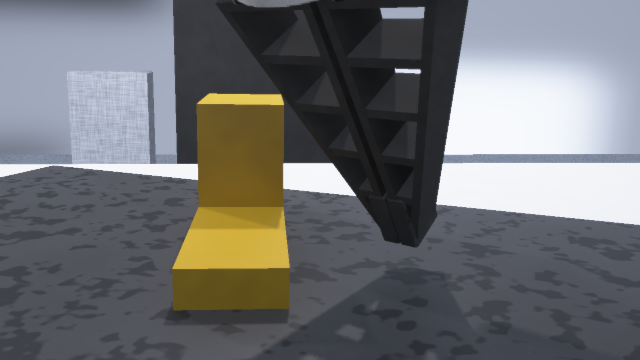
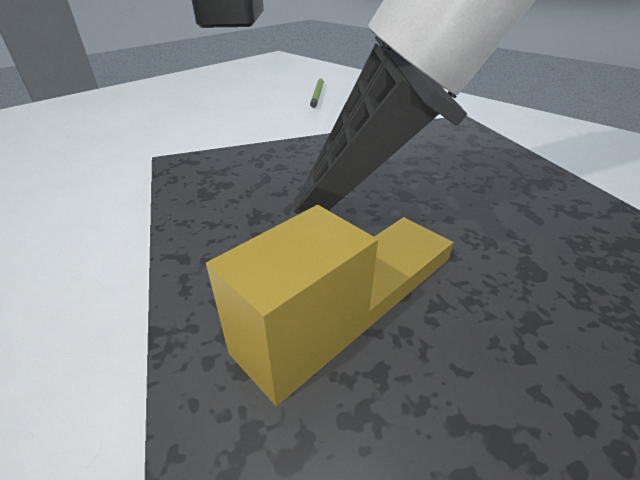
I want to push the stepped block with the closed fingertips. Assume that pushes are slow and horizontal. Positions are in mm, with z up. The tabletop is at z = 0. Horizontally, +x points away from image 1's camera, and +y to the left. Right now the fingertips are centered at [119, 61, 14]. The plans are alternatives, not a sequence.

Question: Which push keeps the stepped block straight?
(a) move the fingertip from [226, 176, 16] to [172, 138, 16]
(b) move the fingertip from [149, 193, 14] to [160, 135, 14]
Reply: (b)

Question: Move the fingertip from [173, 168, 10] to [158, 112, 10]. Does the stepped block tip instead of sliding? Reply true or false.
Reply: false

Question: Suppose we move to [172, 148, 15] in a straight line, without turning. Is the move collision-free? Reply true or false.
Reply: false

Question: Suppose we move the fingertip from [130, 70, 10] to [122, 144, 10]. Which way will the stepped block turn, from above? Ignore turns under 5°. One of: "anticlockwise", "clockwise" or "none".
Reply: clockwise

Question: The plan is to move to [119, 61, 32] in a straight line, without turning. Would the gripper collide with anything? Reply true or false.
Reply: false
